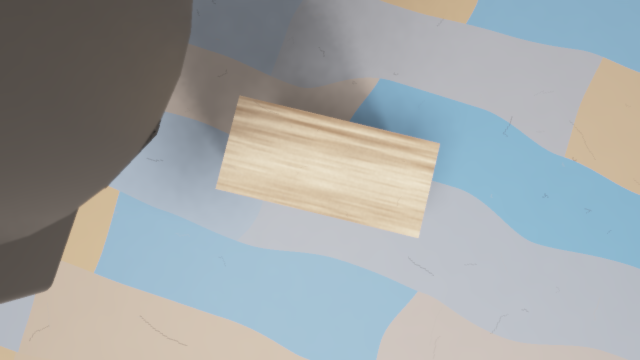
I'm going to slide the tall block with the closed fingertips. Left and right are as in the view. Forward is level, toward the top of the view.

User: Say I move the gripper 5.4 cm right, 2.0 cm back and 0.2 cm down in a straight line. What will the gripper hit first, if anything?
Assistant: The tall block
